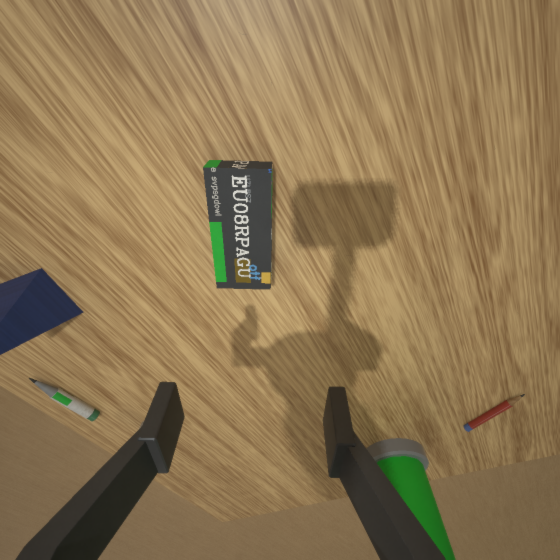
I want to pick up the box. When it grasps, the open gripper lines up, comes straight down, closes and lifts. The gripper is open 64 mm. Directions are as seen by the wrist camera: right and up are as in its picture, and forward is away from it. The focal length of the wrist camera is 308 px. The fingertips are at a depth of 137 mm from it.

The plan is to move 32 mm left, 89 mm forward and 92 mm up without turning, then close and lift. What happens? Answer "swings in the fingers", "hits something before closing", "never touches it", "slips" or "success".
never touches it
